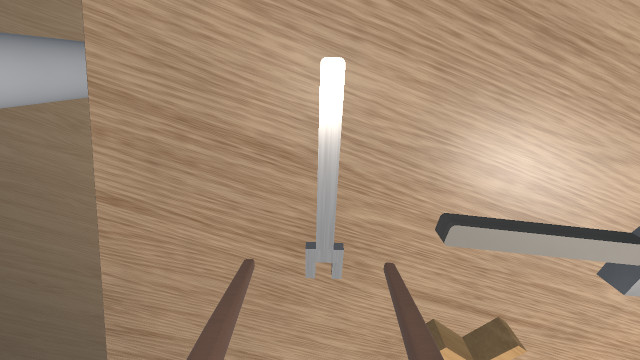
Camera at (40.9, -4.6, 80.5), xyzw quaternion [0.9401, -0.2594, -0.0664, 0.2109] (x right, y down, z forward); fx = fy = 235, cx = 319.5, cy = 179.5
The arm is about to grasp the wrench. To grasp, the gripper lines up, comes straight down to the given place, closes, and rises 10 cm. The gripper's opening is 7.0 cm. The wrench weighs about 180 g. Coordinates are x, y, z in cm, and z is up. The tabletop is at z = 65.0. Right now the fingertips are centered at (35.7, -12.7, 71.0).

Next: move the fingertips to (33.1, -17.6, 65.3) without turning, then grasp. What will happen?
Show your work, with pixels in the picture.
Open fingertips: (282, 261) and (363, 264)
Their height above the table: 0.3 cm
Way in: clear.
The fingers overlap it by 0.6 cm from their tips.
Width at the pads: 3.0 cm
Once gripped, the pads press on it head-on.
Weight: about 180 g
Center of mass: (326, 198), 6.5 cm horizontally from the middle of where it's gripped
The pads can hold that.
Answer: It's held firmly, and lifts cleanly.
